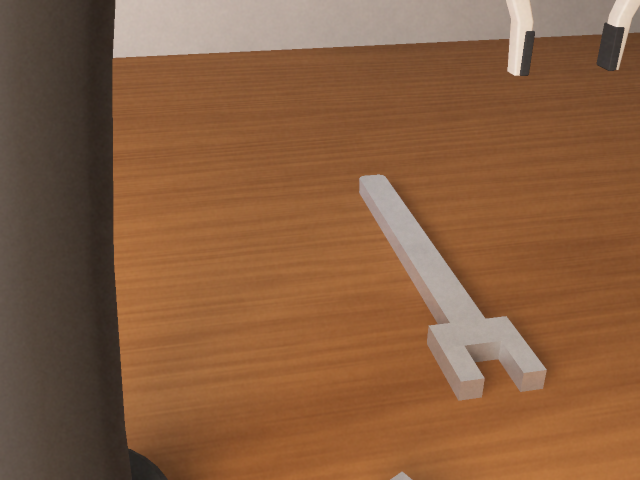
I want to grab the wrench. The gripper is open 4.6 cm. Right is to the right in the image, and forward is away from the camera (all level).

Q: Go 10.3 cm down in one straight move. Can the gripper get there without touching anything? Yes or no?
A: Yes
